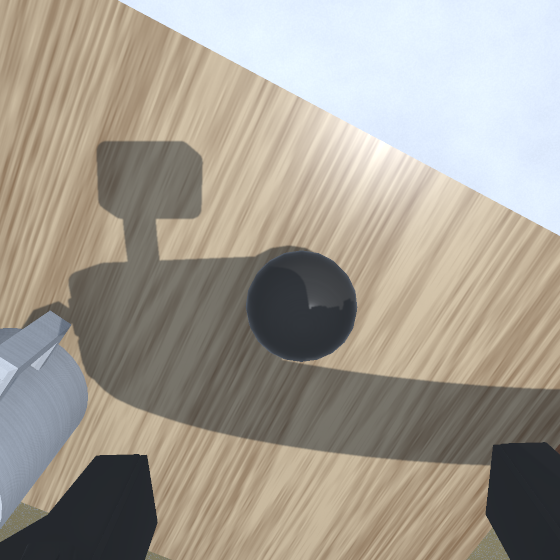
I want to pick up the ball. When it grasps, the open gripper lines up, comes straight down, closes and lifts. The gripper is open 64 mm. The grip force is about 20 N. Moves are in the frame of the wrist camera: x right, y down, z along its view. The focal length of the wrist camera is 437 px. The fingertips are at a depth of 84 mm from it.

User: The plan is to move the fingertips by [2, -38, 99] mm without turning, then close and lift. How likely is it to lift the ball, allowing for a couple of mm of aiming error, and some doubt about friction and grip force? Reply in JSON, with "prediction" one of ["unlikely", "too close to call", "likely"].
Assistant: {"prediction": "unlikely"}

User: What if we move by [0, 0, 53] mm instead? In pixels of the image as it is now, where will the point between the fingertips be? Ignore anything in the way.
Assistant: [303, 404]

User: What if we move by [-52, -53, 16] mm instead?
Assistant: [85, 220]

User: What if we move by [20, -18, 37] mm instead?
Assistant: [380, 356]
